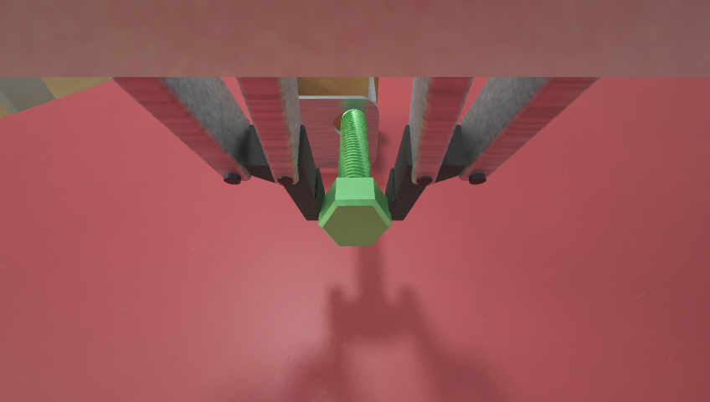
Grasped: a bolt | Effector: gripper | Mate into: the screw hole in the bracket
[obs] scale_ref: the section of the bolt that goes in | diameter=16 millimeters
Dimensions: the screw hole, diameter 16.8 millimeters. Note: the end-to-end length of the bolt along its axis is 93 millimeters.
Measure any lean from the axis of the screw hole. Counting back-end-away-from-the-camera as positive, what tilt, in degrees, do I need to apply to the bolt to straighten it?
3 degrees
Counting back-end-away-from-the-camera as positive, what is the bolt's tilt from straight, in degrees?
-3 degrees
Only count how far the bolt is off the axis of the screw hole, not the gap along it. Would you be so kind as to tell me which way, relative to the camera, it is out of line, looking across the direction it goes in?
Toward the camera
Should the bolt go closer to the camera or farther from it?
Farther
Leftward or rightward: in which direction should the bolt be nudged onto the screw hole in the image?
Leftward
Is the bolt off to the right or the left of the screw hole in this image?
The right
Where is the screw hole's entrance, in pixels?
(345,124)
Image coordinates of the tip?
(353,120)
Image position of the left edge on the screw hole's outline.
(333,124)
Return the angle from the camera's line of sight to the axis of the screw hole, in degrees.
29 deg
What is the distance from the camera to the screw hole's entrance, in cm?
20.2 cm
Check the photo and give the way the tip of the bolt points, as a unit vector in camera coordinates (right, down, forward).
[-0.01, -0.64, 0.76]
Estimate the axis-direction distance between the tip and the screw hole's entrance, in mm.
8.0 mm
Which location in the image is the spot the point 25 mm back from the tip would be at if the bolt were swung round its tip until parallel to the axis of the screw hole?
(353,142)
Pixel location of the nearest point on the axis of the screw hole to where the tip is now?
(345,131)
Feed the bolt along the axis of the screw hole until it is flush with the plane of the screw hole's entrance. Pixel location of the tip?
(353,114)
